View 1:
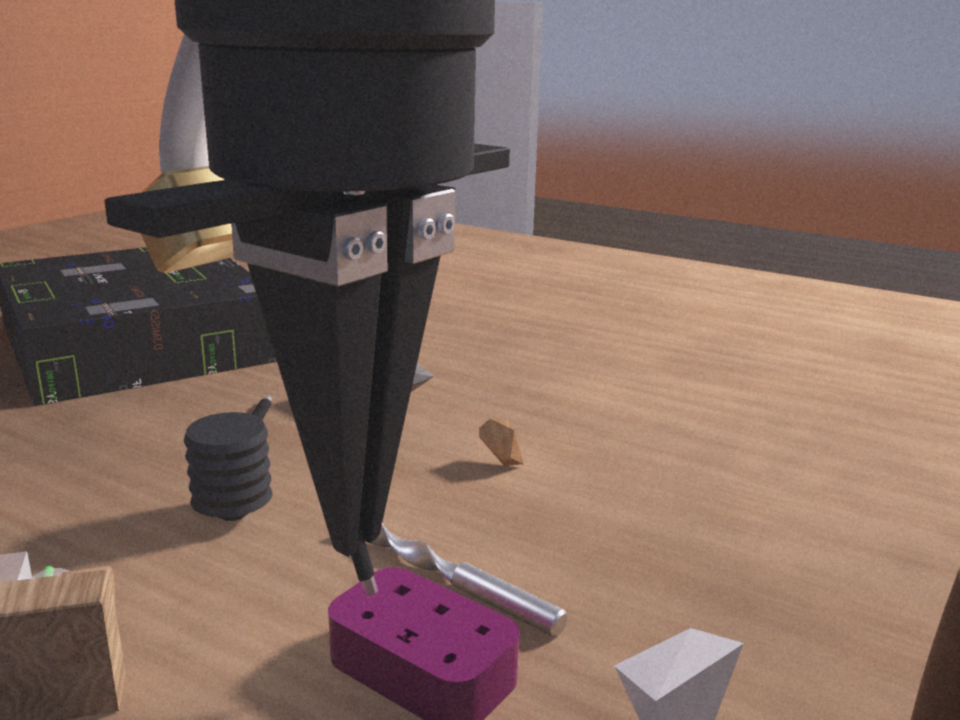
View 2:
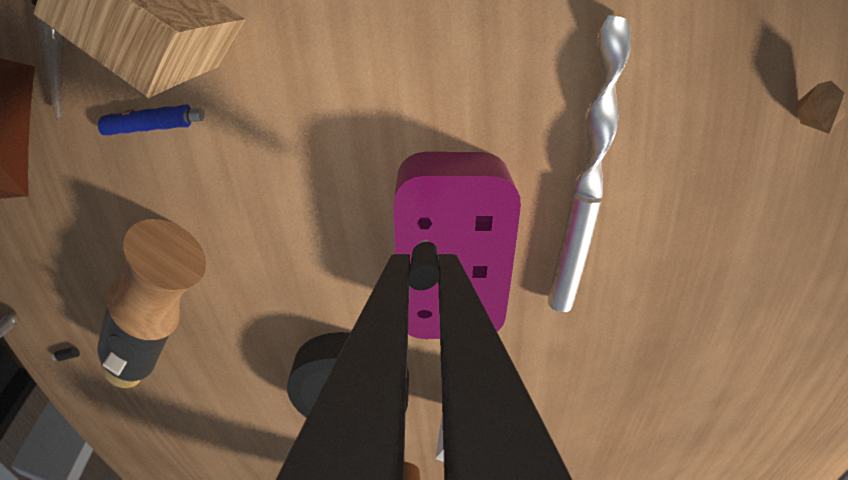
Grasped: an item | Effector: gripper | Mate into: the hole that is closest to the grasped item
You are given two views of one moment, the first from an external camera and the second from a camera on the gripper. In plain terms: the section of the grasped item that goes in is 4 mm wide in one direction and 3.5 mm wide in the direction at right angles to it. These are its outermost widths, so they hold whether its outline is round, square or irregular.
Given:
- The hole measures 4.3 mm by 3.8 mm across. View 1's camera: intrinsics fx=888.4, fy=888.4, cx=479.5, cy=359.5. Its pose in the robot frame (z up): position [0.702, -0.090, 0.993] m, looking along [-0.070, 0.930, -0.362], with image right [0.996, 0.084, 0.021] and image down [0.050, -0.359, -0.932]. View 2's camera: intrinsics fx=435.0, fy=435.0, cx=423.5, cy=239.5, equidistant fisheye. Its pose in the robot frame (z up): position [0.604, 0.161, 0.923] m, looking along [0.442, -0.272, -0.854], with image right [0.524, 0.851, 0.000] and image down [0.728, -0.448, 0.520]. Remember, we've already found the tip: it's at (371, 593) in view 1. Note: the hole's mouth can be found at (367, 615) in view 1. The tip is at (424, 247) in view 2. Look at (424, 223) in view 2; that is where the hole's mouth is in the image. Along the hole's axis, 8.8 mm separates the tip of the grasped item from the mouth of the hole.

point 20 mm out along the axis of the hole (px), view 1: (366, 559)
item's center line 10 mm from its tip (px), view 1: (362, 562)
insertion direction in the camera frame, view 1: [-0.02, 0.93, 0.36]
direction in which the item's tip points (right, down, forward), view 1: [0.26, 0.95, 0.16]
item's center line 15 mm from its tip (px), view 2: (424, 261)
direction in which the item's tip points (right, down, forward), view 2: [0.01, -0.20, 0.98]
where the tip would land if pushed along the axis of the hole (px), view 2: (424, 229)
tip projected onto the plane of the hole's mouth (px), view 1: (372, 617)

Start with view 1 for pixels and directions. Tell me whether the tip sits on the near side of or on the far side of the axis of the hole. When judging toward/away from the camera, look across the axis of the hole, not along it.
near side

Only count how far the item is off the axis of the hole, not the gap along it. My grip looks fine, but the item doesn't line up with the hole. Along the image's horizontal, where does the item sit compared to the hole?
To the right of it.

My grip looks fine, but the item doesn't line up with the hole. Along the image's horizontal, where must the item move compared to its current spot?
To the left of it.

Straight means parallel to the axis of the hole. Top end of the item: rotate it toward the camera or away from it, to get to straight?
Toward

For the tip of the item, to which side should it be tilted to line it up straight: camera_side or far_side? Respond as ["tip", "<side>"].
["tip", "far_side"]

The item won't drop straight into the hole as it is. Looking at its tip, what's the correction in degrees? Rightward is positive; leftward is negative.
-14°

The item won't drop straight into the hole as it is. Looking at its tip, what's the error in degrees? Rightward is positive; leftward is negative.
+14°

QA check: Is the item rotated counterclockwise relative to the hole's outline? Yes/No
Yes

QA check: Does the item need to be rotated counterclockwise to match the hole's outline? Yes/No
No

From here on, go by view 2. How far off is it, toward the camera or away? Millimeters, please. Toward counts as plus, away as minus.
-1.9 mm
